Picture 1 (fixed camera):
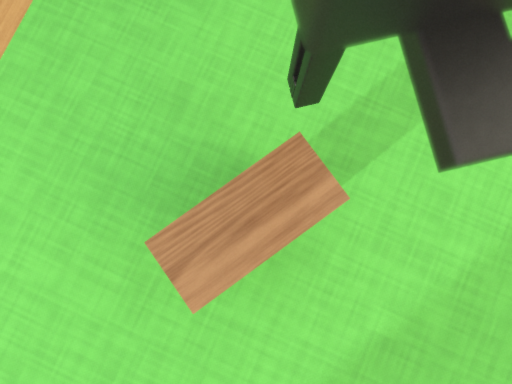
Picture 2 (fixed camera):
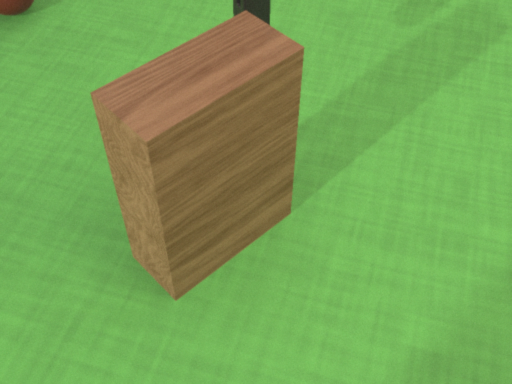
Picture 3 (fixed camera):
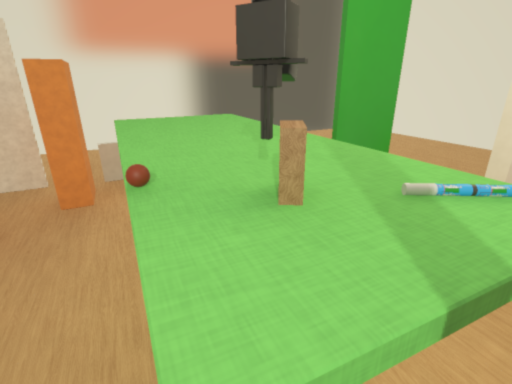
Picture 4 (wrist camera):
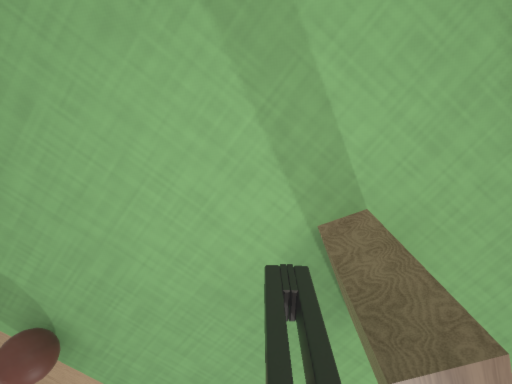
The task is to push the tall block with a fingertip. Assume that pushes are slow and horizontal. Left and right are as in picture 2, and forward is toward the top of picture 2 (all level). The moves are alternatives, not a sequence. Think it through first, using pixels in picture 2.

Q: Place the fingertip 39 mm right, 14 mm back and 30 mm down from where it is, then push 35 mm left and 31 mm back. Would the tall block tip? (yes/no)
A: Center of mass: [208, 164]
Path: [334, 103] to [259, 151]
The push is 37 mm up, and the edge of the base is 35 mm past the center of mass.
Tipping takes table friction over about 0.9, and most tables have less.
Answer: no

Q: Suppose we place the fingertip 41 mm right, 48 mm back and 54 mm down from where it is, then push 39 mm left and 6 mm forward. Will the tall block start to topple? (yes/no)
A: Center of mass: [208, 164]
Path: [339, 191] to [256, 180]
The push is 13 mm up, and the edge of the base is 35 mm past the center of mass.
Tipping takes table friction over about 2.7, and most tables have less.
Answer: no
